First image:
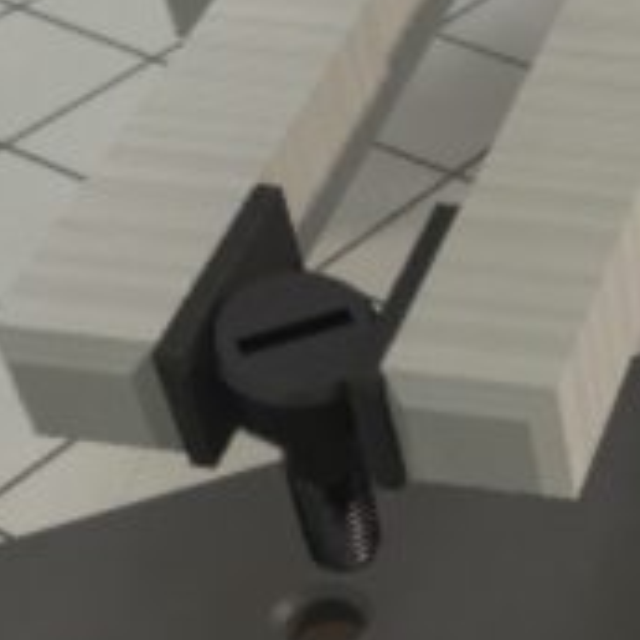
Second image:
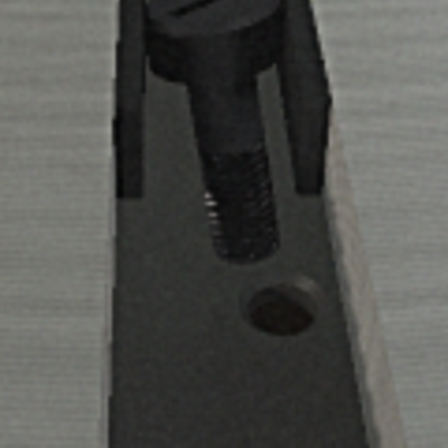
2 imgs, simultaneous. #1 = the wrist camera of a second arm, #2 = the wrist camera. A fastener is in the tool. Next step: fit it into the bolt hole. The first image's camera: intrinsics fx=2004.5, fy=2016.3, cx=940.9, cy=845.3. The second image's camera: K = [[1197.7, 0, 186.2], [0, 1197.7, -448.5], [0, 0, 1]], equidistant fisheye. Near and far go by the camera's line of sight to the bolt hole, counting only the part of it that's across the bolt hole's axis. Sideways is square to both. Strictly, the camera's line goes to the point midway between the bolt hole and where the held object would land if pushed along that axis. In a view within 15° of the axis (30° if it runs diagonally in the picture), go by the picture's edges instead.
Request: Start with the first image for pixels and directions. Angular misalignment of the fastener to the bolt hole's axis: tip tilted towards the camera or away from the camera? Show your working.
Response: If it were straight, the fastener would be seen about 51° from end-on
It's seen about 35° from end-on
Its rear end leans 51 - 35 = 16° towards the camera, so its tip points away from the camera
Answer: away
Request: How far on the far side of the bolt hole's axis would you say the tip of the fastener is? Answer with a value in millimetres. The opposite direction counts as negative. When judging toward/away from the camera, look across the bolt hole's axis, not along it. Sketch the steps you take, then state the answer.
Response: The first image: tip at [344, 542], bolt hole at [321, 617]
The second image: tip at [247, 247], bolt hole at [283, 303]
Let g be the gap along the axis, d the offset away from the first image's camera, and s the offset to the right in the first image
s ≈ 3.2 mm
In the first image it looks 5.2 mm out along the axis: 0.75 g + 0.66 d - 0.01 s = 5.2
In the second image it looks 4.9 mm out along the axis: 0.64 g - 0.6 d - 0.48 s = 4.9
Solving: g = 8.5 mm, d = -1.7 mm
Answer: -1.7
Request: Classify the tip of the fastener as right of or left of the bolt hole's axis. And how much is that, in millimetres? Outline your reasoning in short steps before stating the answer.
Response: Tip at [344, 542], bolt hole at [321, 617]
Gap along the axis ≈ 8.4 mm
Pushed straight in, it lands at [365, 622]
Its miss has a component of 41.1 px right
Scale that way ≈ 12.79 px/mm
Offset = 41.1 / 12.79 = 3.2 mm
Answer: right, 3.2 mm
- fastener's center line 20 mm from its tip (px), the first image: [305, 376]
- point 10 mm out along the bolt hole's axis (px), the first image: [293, 521]
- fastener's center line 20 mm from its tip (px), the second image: [216, 50]
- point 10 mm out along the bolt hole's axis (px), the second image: [290, 233]
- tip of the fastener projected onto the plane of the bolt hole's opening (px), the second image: [243, 305]
